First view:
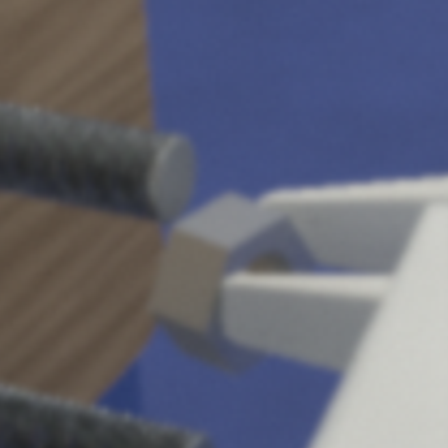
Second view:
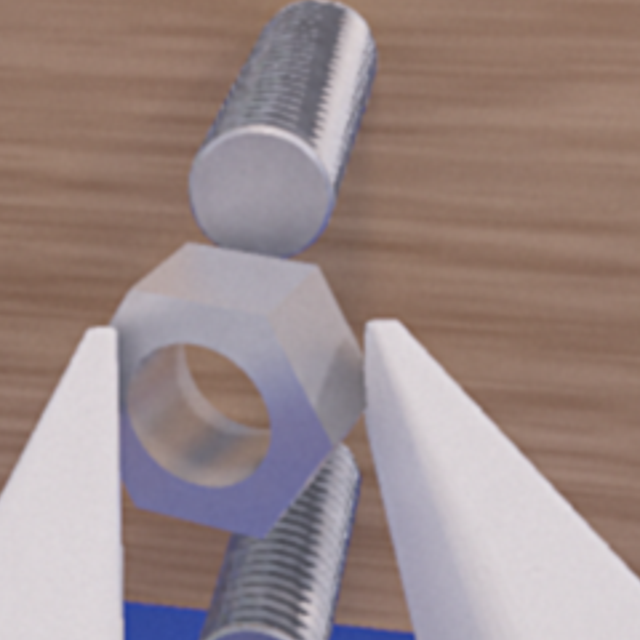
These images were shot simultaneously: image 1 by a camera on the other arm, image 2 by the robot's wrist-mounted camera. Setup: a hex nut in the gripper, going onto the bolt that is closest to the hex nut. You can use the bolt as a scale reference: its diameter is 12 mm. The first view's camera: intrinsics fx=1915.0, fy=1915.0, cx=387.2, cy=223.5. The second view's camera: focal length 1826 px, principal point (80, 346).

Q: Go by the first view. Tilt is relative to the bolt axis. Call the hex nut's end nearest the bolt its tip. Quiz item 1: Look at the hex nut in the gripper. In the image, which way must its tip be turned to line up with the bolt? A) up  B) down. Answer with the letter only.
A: B

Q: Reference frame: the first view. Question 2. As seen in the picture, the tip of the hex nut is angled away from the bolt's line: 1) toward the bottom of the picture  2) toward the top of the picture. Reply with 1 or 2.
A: 2

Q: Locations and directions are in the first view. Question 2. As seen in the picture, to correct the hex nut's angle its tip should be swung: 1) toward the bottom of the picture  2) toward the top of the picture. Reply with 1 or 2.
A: 1

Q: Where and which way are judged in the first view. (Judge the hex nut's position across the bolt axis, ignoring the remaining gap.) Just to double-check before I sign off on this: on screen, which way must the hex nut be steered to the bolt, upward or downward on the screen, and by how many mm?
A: Upward, 11 mm

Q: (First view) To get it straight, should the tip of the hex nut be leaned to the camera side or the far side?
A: Lean it 13° to the camera side.

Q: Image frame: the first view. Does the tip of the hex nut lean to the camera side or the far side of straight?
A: It leans to the far side, by 13°.

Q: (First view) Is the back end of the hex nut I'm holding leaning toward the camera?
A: Yes.

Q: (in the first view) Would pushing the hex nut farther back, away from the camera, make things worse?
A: Yes

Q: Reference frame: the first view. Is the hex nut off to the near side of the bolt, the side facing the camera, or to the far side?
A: far

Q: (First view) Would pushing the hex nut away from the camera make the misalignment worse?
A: Yes
